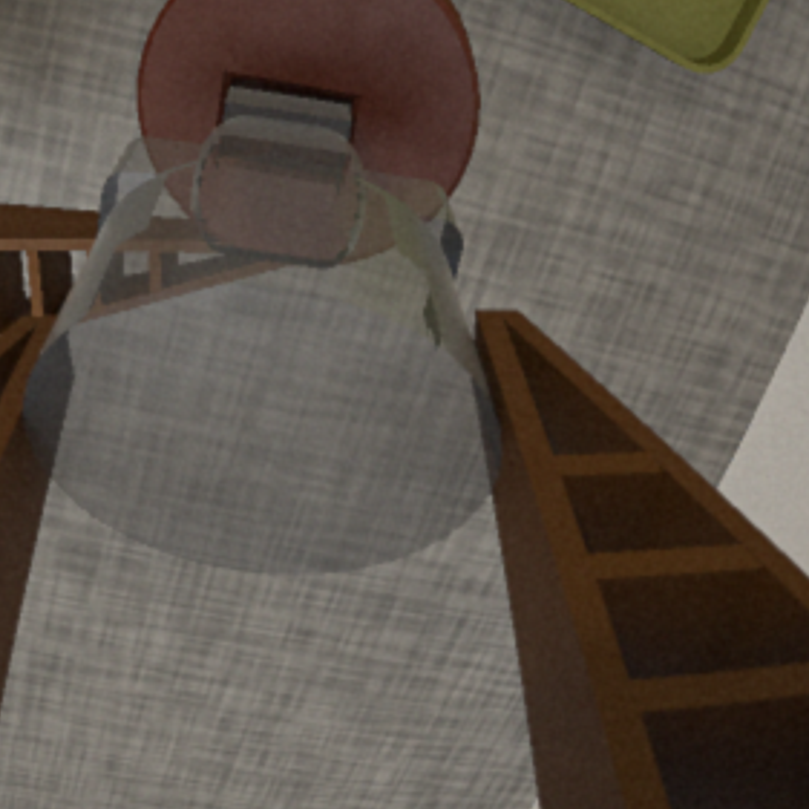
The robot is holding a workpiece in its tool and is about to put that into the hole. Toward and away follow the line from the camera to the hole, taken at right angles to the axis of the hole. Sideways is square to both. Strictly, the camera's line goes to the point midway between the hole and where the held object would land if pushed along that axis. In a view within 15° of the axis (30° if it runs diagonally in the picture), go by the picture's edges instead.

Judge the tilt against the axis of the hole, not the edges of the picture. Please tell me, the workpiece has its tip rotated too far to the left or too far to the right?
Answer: Too far to the left.

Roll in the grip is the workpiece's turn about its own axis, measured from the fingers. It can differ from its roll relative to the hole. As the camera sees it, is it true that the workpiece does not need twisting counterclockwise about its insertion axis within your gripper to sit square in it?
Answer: No

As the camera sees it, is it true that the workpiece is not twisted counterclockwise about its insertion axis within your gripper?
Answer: Yes

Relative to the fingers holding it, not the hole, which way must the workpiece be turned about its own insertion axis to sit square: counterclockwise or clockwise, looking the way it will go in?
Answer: Counterclockwise
